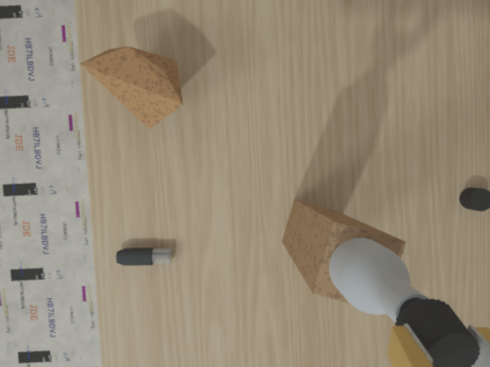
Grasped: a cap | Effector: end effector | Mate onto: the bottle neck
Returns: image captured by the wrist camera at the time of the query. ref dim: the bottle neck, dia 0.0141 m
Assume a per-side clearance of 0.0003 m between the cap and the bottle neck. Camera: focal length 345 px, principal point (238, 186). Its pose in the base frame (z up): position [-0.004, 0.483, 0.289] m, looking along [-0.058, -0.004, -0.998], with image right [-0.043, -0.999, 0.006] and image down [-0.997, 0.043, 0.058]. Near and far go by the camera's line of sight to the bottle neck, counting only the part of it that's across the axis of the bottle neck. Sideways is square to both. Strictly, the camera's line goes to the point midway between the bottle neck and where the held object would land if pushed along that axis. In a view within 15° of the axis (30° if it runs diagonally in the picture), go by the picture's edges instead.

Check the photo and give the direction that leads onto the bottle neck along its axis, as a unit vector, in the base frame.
[0.00, 0.00, -1.00]
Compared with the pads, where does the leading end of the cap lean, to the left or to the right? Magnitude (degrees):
0°
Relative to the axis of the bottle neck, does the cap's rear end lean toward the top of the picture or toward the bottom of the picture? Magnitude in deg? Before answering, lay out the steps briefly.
Leading end at (423, 320)
10 mm back along its center line: (439, 345)
If it were straight, that would be at (442, 335)
The difference has a component of 9.4 px toward the bottom of the picture
At about 3.32 px/mm, that's 9.4 / 3.32 = 2.8 mm
Its rear end leans asin(2.8 / 10) = 16° that way, so its leading end points toward the top of the picture
So: Down, 16°
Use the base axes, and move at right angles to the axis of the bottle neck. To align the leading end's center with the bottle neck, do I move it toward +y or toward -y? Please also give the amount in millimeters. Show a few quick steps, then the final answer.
Move toward the bottom of the picture ≈ 0.1 mm, along [-0.74, 0.67, 0.00]
Move away from the viewer ≈ -0.1 mm, along [-0.67, -0.74, 0.00]
y: 0.1 × 0.67 + -0.1 × -0.74 = 0.1 mm
So: +y, 0.1 mm
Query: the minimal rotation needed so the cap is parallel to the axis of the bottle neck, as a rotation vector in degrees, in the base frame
[1, 21, 0]
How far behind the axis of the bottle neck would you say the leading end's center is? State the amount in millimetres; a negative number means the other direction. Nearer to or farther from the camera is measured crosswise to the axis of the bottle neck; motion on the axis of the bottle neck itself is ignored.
+0.1
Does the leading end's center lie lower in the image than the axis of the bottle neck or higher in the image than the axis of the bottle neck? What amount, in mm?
Higher, 0.1 mm
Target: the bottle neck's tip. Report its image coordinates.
(415, 313)
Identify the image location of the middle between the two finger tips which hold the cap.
(434, 338)
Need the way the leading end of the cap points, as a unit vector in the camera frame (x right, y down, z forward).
[0.00, -0.41, 0.91]
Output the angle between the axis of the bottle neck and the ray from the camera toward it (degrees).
35°
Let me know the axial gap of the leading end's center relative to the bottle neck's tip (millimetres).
5.2 mm
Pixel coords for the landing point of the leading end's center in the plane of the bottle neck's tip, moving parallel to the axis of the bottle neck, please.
(415, 313)
